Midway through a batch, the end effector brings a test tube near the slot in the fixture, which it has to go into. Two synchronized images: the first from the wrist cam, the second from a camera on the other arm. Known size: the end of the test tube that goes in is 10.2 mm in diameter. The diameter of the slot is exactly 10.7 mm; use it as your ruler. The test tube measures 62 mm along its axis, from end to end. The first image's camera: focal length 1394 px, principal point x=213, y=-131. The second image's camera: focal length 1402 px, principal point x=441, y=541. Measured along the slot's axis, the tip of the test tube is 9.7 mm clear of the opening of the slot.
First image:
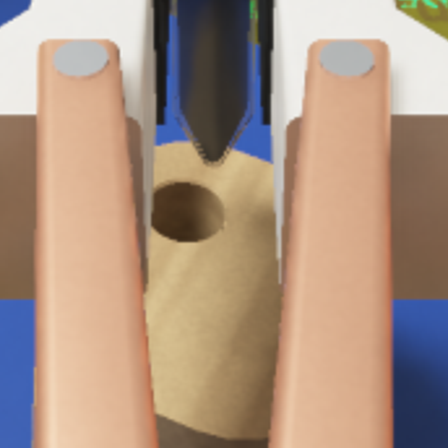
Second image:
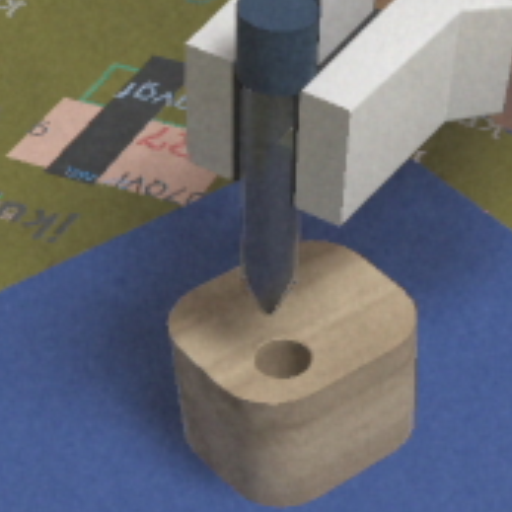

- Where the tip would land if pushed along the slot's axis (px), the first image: x=206, y=212
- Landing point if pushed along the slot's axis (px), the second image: x=270, y=351

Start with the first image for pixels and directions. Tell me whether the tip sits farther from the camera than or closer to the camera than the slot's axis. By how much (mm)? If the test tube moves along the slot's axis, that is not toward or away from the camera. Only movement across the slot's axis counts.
Closer, 0.1 mm
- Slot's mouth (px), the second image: x=282, y=357
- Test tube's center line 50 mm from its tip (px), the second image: x=275, y=76

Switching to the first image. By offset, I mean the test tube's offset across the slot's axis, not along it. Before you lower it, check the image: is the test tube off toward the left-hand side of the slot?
No

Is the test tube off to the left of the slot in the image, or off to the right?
It's off to the right.
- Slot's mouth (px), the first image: x=186, y=209
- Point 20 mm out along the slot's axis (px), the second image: x=276, y=274
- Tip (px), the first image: x=213, y=160
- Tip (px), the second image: x=267, y=312

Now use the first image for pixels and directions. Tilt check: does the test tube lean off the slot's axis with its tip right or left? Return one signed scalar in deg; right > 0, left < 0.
+5
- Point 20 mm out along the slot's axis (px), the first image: x=199, y=97
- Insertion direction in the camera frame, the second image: [-0.04, 0.64, 0.77]
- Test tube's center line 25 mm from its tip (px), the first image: x=213, y=10
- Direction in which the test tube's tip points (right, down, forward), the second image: [-0.12, 0.60, 0.79]

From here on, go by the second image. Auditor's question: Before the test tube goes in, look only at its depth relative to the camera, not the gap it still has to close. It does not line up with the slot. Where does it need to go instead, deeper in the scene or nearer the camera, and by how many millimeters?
Nearer the camera, 1.8 mm

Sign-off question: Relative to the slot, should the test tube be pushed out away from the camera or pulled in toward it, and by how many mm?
In toward the camera, 1.8 mm
